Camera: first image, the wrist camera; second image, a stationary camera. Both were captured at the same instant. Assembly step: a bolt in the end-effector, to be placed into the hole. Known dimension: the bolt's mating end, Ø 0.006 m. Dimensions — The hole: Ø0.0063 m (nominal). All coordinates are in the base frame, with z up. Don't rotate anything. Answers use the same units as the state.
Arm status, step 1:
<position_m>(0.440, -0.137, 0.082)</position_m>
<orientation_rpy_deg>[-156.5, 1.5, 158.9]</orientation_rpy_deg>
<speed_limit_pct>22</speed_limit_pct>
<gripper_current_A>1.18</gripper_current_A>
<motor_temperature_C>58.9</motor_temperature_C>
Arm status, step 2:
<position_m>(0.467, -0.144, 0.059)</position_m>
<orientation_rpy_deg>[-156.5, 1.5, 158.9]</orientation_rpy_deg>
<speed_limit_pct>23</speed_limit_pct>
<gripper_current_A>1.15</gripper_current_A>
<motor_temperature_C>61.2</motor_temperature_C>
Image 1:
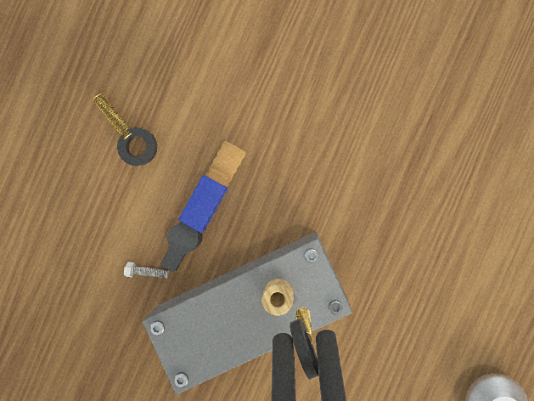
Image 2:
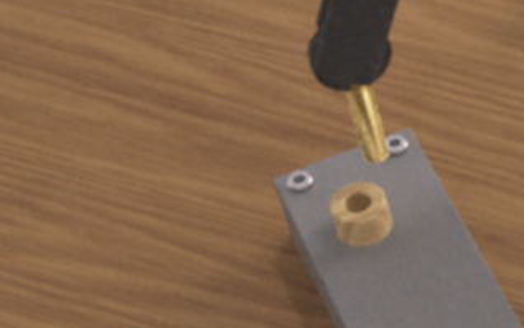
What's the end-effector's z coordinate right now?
0.059

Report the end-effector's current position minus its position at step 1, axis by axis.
(0.027, -0.007, -0.023)
